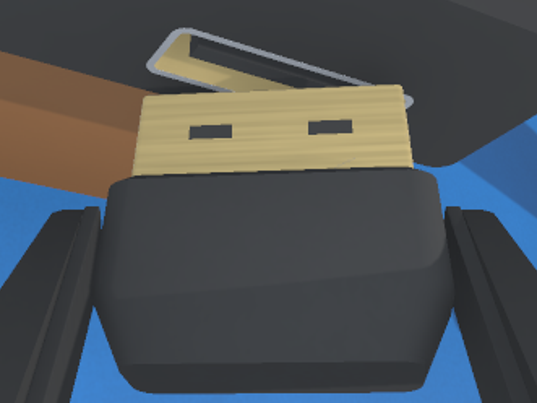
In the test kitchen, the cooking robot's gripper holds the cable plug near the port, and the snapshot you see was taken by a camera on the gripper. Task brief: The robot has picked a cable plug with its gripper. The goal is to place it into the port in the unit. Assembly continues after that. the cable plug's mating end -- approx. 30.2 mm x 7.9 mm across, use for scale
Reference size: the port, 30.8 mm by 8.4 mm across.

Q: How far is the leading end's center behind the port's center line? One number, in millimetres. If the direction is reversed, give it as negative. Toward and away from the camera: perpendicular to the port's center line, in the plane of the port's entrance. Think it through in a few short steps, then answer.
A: Leading end at (273, 106), port at (284, 84)
Gap along the axis ≈ 2.1 mm
Pushed straight in, it lands at (273, 91)
Its miss has a component of 6.4 px away from the viewer
Scale that way ≈ 4.33 px/mm
Offset = 6.4 / 4.33 = 1.5 mm
=> 1.5

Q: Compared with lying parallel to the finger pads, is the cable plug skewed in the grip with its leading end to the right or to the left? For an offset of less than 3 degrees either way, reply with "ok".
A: ok

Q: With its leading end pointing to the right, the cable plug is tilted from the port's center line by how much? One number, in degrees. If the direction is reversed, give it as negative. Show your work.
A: Leading end at (273, 106)
20 mm back along its center line: (272, 284)
If it were straight, that would be at (277, 287)
The difference has a component of 4.1 px to the left
At about 10.0 px/mm, that's 4.1 / 10.0 = 0.4 mm
Its rear end leans asin(0.4 / 20) = 1° that way, so its leading end points to the right
=> 1

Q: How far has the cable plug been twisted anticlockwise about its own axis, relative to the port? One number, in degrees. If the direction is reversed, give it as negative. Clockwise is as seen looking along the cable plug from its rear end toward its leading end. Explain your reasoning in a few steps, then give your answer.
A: Across its leading end, its midline runs from (149, 112) to (401, 101)
Matched to the port, that would run from (157, 69) to (377, 139)
So it's rolled about 35° anticlockwise
=> 35

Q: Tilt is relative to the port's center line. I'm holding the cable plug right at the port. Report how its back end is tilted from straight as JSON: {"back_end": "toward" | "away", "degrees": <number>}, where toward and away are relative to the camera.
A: {"back_end": "toward", "degrees": 2}

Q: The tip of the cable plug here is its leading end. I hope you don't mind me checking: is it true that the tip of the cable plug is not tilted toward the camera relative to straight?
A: Yes

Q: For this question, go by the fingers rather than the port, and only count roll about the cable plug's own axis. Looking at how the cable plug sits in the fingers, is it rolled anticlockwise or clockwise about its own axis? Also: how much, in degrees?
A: Anticlockwise, 7 degrees
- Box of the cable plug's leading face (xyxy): [142, 82, 402, 128]
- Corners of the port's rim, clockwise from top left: (182, 30), (409, 100), (369, 129), (151, 67)
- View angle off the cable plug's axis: 59 degrees
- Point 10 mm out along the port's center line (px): (286, 164)
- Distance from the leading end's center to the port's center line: 2.0 mm
